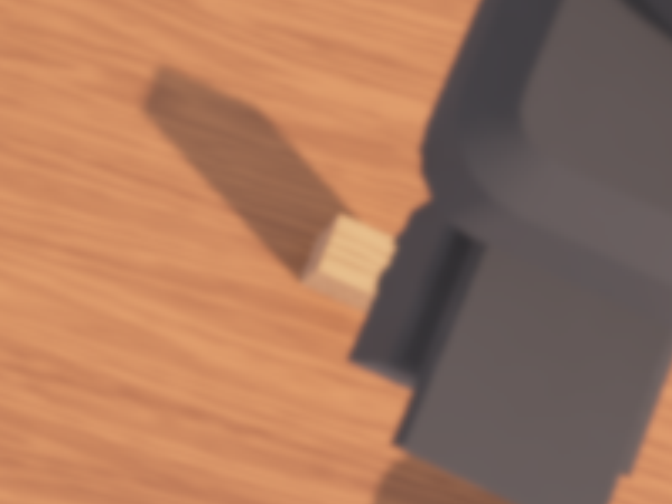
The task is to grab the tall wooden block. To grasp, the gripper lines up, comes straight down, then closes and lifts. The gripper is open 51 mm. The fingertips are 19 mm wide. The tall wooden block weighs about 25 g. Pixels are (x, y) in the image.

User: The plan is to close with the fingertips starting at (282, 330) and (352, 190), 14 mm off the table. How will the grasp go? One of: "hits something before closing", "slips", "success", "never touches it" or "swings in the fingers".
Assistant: success
